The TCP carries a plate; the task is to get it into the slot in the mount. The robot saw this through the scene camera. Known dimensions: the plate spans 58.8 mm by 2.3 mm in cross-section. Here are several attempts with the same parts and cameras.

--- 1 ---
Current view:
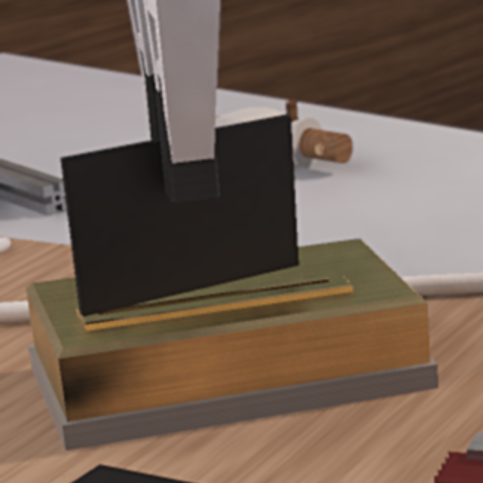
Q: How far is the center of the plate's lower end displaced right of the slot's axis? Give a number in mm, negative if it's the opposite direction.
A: -5.7
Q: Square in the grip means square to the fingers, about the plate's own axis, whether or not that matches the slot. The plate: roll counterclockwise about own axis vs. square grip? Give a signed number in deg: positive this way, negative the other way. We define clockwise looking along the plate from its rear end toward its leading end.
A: 12
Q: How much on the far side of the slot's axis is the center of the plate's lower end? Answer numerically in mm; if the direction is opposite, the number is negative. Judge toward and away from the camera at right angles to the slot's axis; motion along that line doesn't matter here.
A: -2.7
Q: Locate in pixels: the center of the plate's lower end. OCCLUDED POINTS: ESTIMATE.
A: (192, 289)
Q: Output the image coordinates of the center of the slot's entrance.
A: (216, 295)
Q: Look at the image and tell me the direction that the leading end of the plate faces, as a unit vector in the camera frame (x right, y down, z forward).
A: [-0.02, 0.84, 0.54]

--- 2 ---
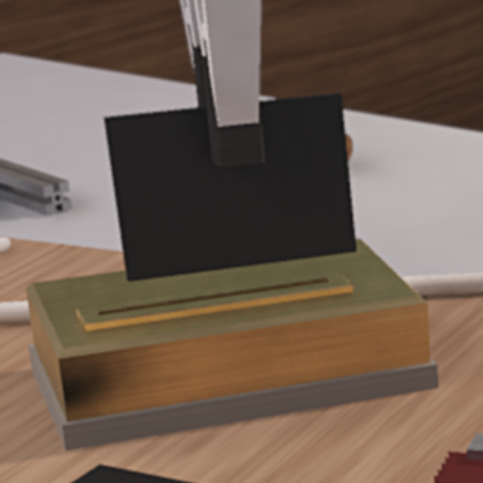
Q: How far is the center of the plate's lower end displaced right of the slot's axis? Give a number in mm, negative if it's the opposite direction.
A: 7.6
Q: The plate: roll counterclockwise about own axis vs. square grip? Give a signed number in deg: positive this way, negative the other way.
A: 0
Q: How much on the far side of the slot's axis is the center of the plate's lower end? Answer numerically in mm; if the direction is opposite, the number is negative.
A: 1.3
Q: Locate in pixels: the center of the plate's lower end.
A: (243, 266)
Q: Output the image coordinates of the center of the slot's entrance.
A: (216, 295)
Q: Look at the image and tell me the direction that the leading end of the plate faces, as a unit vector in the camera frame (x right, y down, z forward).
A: [0.06, 0.94, 0.34]

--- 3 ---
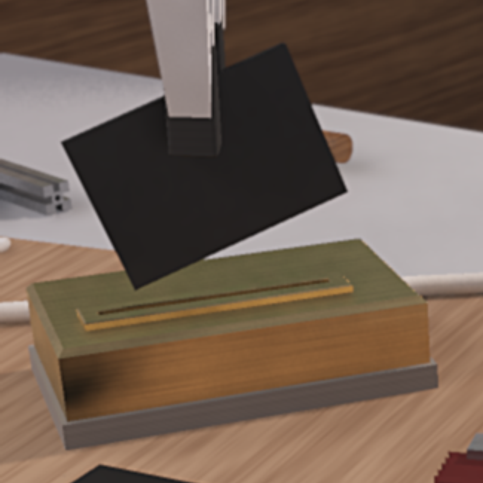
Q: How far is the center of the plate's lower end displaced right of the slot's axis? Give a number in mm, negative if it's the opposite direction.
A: 7.7
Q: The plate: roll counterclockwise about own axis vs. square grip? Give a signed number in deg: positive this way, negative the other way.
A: 20
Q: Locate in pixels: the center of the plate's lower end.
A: (241, 240)
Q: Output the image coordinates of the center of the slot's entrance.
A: (216, 295)
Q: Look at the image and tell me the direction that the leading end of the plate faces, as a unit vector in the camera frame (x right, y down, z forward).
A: [0.33, 0.81, 0.49]

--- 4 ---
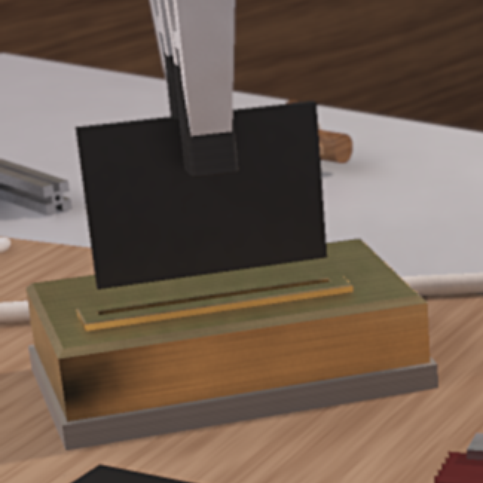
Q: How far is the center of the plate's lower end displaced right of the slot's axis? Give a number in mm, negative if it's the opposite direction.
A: 0.0
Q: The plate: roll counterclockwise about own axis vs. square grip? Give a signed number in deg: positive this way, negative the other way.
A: 0
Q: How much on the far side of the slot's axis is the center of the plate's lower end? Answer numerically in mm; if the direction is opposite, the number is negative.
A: 0.0
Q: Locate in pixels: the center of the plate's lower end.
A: (214, 272)
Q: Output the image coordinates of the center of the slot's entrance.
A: (216, 295)
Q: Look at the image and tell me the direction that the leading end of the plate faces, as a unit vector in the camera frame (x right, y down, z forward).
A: [0.01, 0.89, 0.46]
